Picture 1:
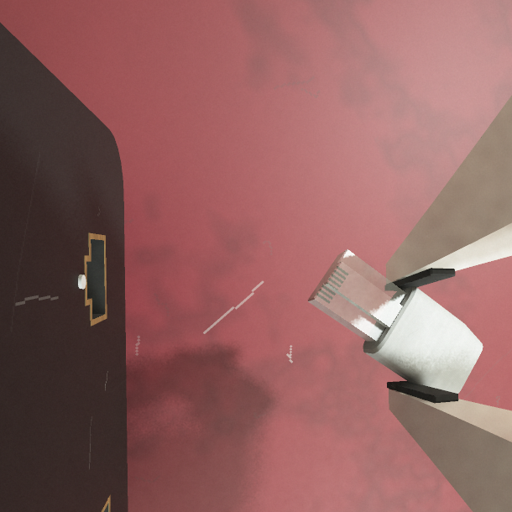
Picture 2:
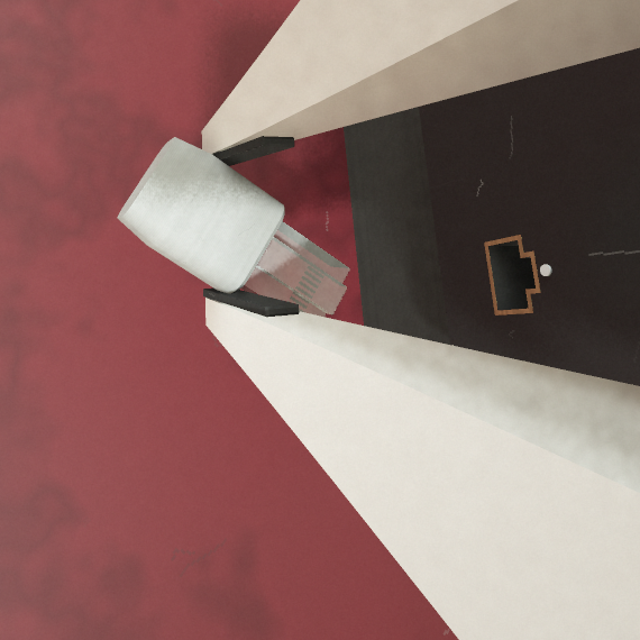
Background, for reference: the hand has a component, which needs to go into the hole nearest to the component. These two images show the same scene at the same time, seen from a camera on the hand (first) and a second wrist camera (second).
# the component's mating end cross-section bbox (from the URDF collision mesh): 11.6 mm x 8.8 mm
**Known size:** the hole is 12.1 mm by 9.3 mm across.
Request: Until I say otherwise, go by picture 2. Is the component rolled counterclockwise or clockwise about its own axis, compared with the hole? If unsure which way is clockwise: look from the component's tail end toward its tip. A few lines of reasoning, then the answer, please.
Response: Across its tip, its midline runs from (307,329) to (341,268)
Matched to the hole, that would run from (310,329) to (338,268)
So it's rolled about 10° clockwise
Answer: Clockwise
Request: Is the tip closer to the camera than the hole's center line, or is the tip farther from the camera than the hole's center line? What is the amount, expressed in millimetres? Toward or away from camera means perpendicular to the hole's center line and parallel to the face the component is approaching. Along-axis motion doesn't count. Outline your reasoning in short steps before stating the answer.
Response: Picture 2: tip at (324,298), hole at (507,275)
Picture 1: tip at (326,275), hole at (98,278)
Let g be the gap along the axis, d the offset away from picture 2's camera, and s the offset downward in picture 2
s ≈ 2.7 mm
In picture 2 it looks 27.7 mm out along the axis: 0.7 g + 0.71 d - 0.01 s = 27.7
In picture 1 it looks 36.2 mm out along the axis: 0.97 g + 0.24 d = 36.2
Solving: g = 36.6 mm, d = 3.0 mm
Answer: 3.0 mm farther
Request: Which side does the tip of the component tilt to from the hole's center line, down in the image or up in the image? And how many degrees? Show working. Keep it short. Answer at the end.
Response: Tip at (324,298)
30 mm back along its center line: (174,197)
If it were straight, that would be at (144,306)
The difference has a component of 108.1 px up in the image
At about 6.69 px/mm, that's 108.1 / 6.69 = 16.2 mm
Its tail end leans asin(16.2 / 30) = 33° that way, so its tip points down in the image
Answer: 33° down
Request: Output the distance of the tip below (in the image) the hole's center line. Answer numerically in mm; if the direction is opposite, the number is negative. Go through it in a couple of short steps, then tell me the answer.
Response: Tip at (324,298), hole at (507,275)
Gap along the axis ≈ 36.5 mm
Pushed straight in, it lands at (496,291)
Its miss has a component of 14.7 px down in the image
Scale that way ≈ 5.47 px/mm
Offset = 14.7 / 5.47 = 2.7 mm
Answer: 2.7
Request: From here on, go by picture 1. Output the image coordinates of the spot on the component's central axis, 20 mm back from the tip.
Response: (405,331)
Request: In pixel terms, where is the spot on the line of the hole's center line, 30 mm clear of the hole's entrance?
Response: (293,287)
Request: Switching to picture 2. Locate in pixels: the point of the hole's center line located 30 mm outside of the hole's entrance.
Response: (368,280)
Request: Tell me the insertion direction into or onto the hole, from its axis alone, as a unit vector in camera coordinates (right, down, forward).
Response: [0.93, 0.02, 0.36]
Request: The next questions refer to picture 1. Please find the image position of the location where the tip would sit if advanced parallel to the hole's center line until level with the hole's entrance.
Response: (103,262)
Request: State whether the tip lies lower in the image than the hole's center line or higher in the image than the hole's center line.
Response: Higher
